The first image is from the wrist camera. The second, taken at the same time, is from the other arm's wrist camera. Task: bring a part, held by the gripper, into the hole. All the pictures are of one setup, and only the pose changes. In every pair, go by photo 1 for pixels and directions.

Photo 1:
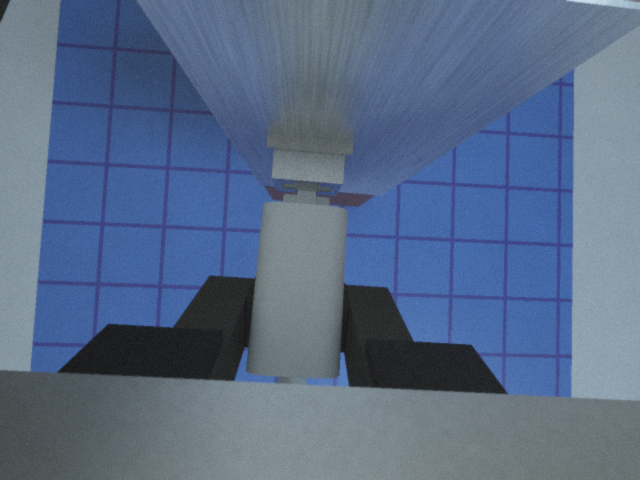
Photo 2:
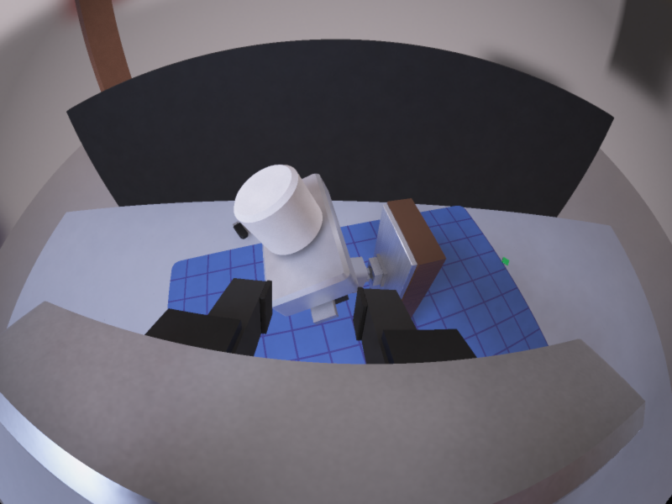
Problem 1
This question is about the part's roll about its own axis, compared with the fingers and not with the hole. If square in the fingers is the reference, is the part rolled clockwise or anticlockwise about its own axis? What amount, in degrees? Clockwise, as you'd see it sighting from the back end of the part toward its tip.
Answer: 0°

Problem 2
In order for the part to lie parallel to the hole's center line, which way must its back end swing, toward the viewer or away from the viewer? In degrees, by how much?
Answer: 9° away

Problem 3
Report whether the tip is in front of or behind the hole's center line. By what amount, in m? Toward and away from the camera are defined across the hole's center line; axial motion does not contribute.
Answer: 0.0018 m behind

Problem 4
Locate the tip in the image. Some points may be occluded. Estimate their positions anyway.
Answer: (306, 198)

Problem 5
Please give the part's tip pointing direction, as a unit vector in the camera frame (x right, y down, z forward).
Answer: [0.06, -0.98, 0.20]

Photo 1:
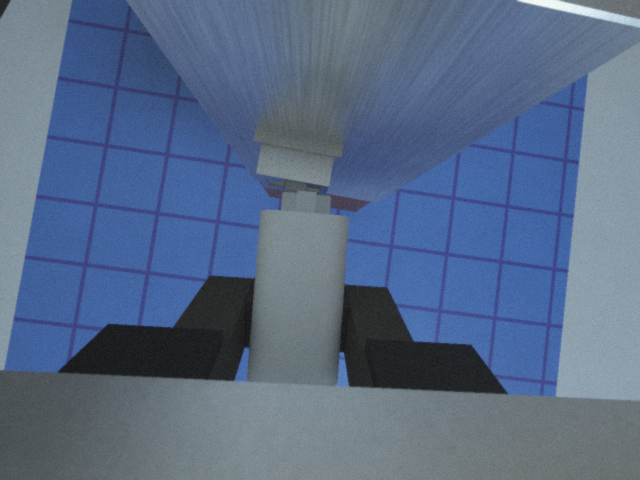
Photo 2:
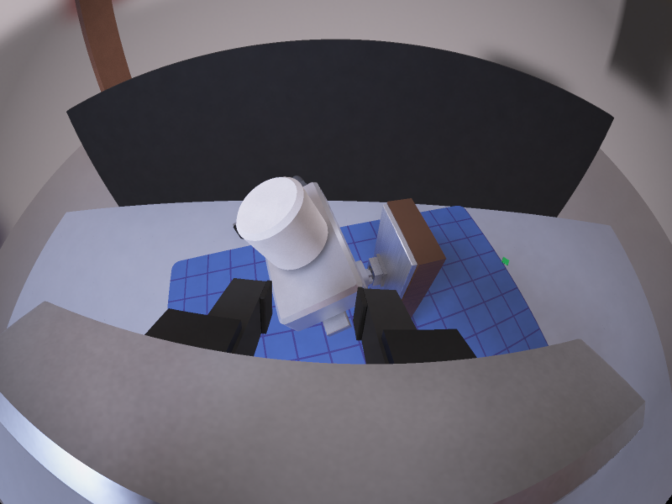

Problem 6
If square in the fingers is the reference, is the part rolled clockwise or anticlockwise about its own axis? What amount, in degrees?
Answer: 0°

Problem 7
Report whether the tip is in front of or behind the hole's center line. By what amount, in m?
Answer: 0.0012 m in front

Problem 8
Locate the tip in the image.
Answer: (306, 195)

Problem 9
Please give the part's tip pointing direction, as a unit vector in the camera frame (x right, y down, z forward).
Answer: [0.07, -1.00, 0.04]
